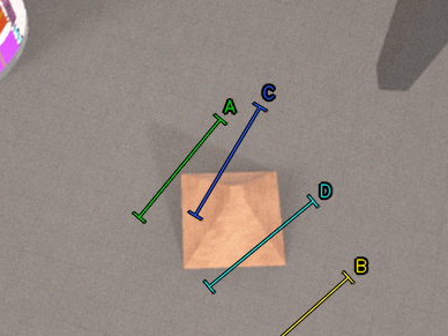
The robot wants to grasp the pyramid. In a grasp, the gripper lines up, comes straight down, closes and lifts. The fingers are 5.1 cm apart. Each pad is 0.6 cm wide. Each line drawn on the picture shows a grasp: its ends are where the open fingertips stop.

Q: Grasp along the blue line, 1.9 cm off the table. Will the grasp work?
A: No
